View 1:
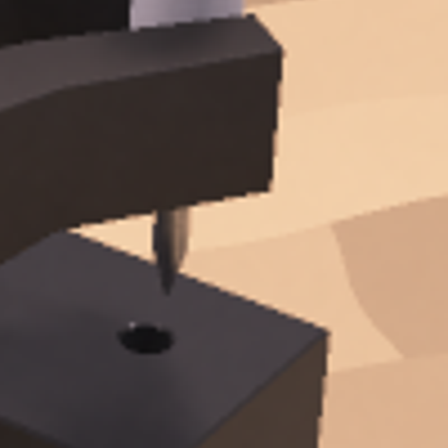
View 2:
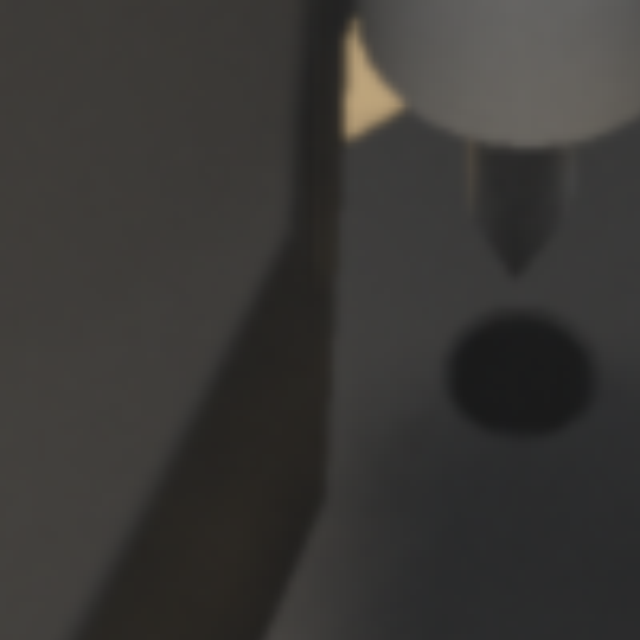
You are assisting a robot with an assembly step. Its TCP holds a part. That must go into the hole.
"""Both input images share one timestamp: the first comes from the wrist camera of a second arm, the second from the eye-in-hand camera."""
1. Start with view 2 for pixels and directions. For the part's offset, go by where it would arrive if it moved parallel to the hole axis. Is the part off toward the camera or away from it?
away
